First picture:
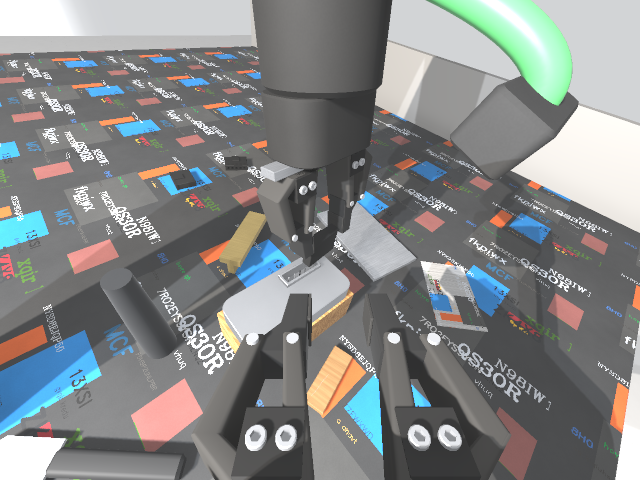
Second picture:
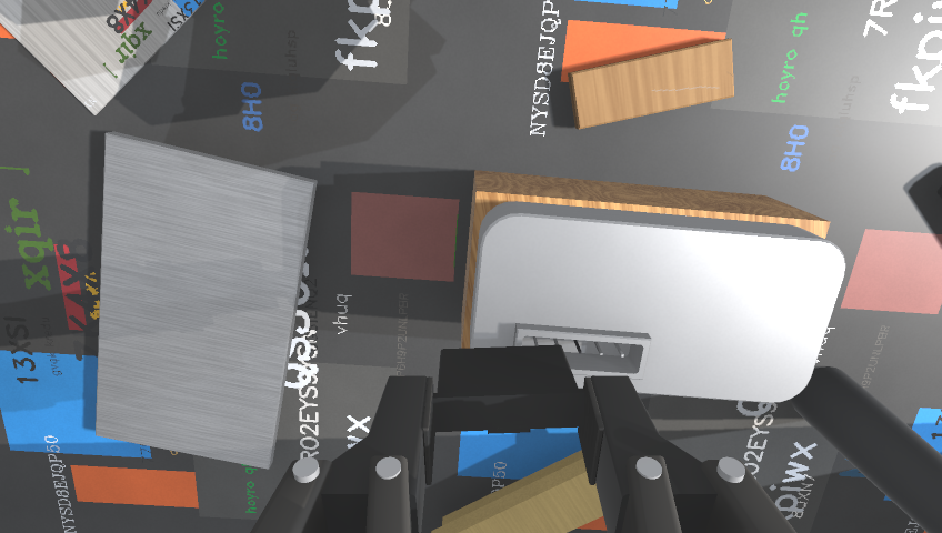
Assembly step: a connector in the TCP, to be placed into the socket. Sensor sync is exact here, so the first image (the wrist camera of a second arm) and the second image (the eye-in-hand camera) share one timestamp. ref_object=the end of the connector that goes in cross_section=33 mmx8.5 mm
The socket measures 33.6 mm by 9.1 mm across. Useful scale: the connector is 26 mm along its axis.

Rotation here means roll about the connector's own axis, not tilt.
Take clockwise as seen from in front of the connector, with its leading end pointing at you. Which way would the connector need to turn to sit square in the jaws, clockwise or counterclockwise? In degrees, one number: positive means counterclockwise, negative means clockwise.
+2
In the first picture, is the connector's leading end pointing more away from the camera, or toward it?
Away
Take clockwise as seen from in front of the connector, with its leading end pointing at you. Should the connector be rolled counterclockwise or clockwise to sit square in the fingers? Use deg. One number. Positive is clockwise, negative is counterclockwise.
-2
